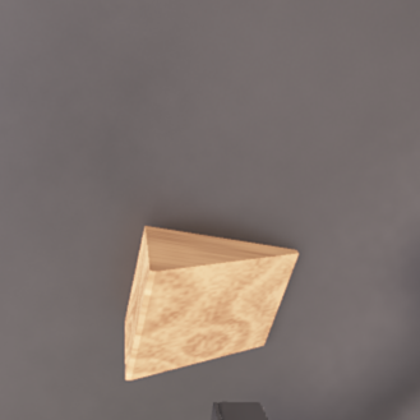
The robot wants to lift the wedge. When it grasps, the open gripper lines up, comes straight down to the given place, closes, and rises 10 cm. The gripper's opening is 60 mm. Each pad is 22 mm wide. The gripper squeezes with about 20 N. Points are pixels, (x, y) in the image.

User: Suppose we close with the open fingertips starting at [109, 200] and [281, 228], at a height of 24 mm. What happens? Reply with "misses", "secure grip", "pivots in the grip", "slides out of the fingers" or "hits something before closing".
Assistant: misses
